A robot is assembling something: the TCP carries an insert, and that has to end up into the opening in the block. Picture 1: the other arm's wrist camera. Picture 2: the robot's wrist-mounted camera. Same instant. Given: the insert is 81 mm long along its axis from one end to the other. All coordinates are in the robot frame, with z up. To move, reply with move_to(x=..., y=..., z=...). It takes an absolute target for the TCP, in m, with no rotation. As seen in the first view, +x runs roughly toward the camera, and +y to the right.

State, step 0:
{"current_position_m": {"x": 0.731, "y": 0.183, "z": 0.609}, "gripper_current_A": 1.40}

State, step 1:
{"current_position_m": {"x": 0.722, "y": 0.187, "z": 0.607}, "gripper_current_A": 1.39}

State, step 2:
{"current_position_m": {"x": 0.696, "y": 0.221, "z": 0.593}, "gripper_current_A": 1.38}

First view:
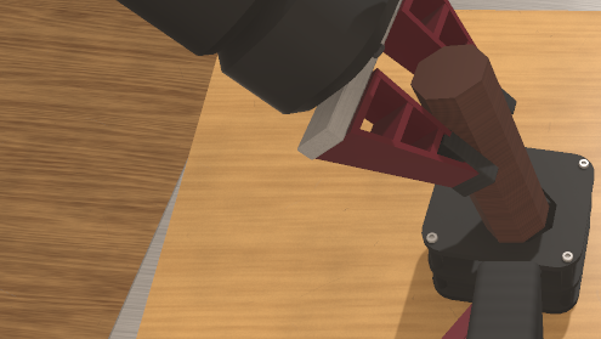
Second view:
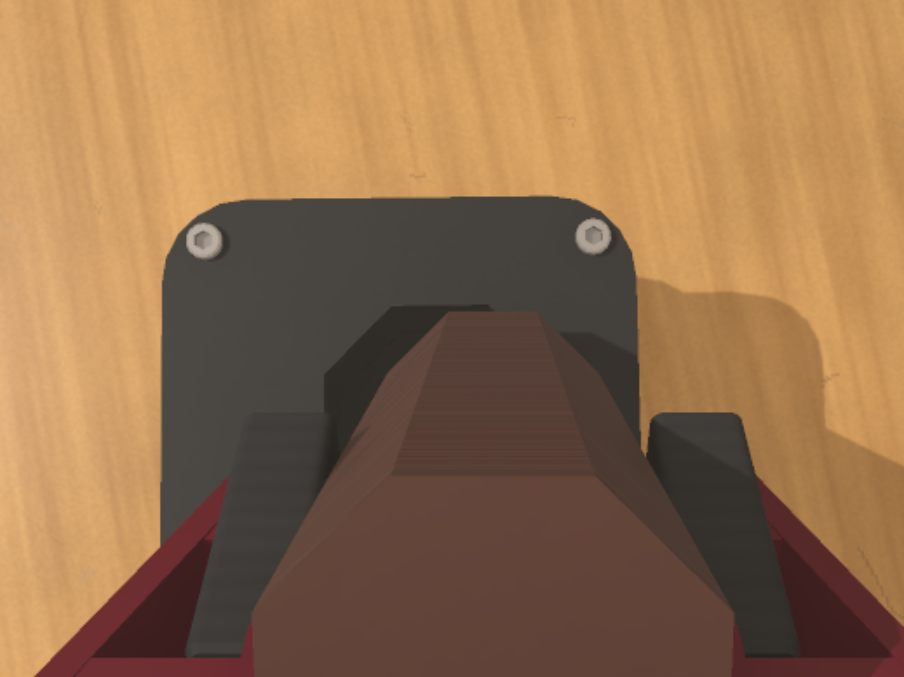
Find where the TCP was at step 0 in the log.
{"x": 0.731, "y": 0.183, "z": 0.609}

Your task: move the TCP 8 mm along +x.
move_to(x=0.704, y=0.221, z=0.593)

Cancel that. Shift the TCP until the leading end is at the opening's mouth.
move_to(x=0.690, y=0.223, z=0.588)
